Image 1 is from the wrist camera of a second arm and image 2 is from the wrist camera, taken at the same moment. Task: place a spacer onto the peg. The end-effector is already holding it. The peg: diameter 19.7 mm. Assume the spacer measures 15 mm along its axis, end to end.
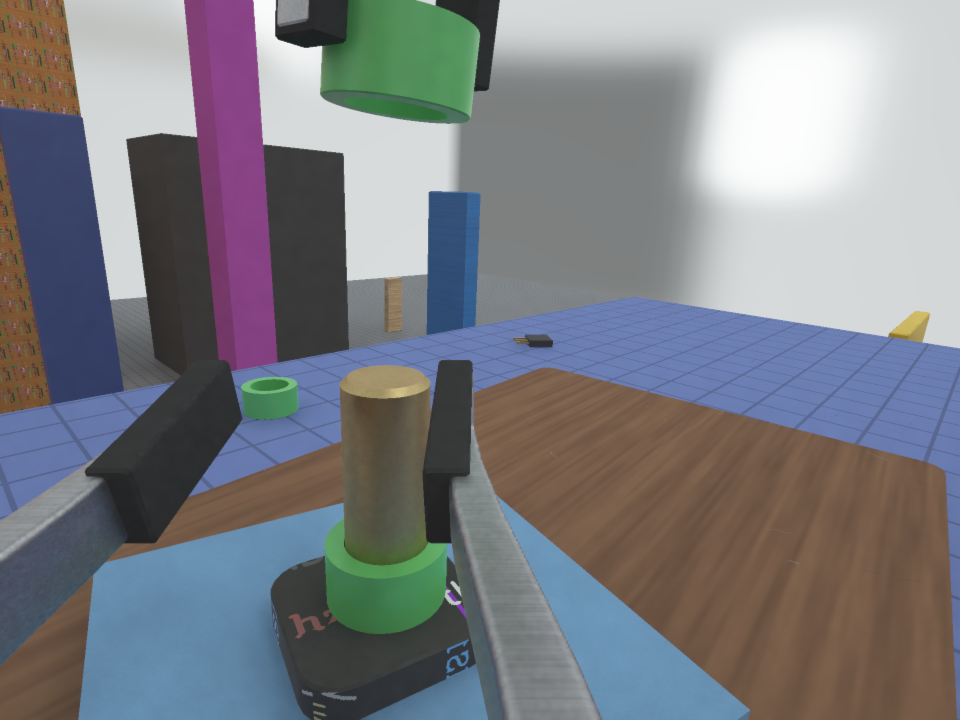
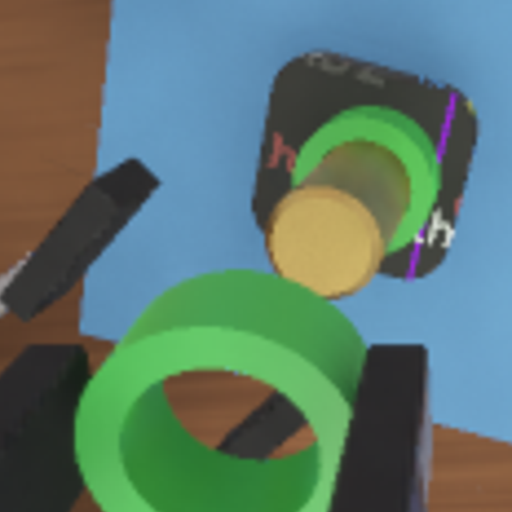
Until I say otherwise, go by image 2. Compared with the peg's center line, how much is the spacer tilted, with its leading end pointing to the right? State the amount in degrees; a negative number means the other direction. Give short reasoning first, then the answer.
Leading end at (251, 386)
10 mm back along its center line: (231, 431)
If it were straight, that would be at (225, 426)
The difference has a component of 5.5 px to the right
At about 9.4 px/mm, that's 5.5 / 9.4 = 0.6 mm
Its back end leans asin(0.6 / 10) = 3° that way, so its leading end points to the left
Answer: -3
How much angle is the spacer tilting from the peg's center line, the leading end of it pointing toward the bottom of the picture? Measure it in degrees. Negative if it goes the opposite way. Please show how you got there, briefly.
Leading end at (251, 386)
10 mm back along its center line: (231, 431)
If it were straight, that would be at (225, 426)
The difference has a component of 5.2 px toward the bottom of the picture
At about 8.52 px/mm, that's 5.2 / 8.52 = 0.6 mm
Its back end leans asin(0.6 / 10) = 3° that way, so its leading end points toward the top of the picture
Answer: -3
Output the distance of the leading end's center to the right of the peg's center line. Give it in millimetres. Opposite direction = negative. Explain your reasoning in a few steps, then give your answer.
Leading end at (251, 386), peg at (321, 247)
Gap along the axis ≈ 54.1 mm
Pushed straight on, it lands at (340, 247)
Its miss has a component of 18.9 px to the right
Scale that way ≈ 5.98 px/mm
Offset = 18.9 / 5.98 = 3.2 mm
Answer: 3.2
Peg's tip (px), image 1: (385, 376)
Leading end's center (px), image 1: (397, 109)
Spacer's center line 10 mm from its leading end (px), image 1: (401, 52)
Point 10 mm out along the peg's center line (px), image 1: (385, 331)
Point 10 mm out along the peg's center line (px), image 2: (308, 266)
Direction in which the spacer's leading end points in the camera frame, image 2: [-0.01, -0.44, 0.90]
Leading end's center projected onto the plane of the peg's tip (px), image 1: (397, 373)
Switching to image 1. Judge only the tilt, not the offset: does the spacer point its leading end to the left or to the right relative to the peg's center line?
Left
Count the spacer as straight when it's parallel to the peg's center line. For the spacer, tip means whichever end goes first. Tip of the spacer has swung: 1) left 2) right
1
